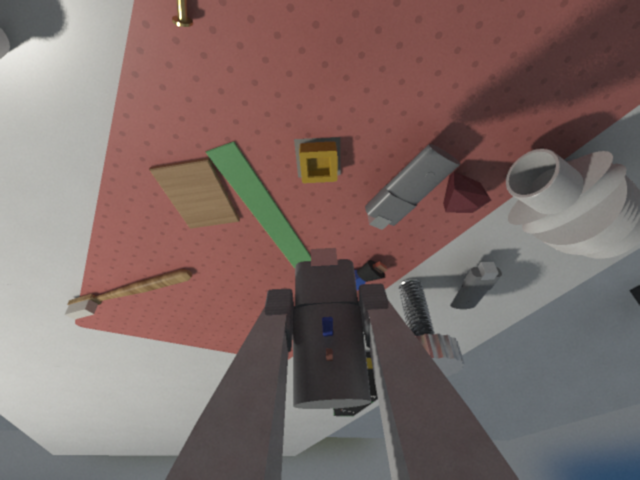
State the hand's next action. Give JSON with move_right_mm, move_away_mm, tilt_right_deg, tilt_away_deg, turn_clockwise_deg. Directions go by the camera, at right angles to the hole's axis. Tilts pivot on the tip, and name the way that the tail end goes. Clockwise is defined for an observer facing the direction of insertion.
{"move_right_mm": 0.0, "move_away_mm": 0.0, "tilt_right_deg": 0, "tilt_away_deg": 0, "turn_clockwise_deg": 0}
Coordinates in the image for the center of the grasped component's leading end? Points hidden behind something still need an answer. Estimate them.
(323, 256)
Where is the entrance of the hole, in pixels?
(318, 167)
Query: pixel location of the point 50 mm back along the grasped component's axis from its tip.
(330, 381)
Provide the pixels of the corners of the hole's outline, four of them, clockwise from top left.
(307, 159), (329, 157), (330, 176), (308, 177)
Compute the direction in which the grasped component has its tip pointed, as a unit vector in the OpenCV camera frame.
[-0.04, -0.72, 0.69]
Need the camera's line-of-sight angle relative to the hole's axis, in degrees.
35.1°
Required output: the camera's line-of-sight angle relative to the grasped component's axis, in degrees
49.4°
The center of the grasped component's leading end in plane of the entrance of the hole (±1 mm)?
No
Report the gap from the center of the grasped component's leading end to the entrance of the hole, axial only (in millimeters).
61 mm
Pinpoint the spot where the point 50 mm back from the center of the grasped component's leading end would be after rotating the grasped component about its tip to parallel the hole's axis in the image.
(330, 381)
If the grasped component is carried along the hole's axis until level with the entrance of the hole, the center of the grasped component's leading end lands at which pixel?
(318, 167)
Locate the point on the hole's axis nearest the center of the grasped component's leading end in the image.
(323, 256)
